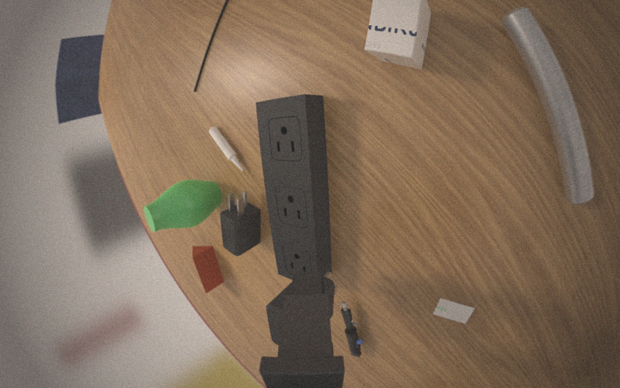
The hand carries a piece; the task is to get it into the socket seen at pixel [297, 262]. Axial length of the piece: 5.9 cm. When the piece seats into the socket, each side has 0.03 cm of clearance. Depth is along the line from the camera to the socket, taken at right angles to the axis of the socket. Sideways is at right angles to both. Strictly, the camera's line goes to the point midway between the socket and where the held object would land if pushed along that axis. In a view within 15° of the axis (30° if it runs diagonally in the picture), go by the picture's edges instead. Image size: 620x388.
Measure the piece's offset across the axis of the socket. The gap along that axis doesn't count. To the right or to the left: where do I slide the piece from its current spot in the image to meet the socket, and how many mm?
To the left, 27.2 mm
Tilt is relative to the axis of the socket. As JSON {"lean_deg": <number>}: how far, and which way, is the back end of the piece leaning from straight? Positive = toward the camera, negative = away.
{"lean_deg": 6}
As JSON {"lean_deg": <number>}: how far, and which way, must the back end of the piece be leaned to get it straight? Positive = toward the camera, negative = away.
{"lean_deg": -6}
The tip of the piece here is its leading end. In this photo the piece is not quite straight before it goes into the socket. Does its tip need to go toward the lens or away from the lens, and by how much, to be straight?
Toward the lens, 6°
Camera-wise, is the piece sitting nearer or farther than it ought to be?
nearer
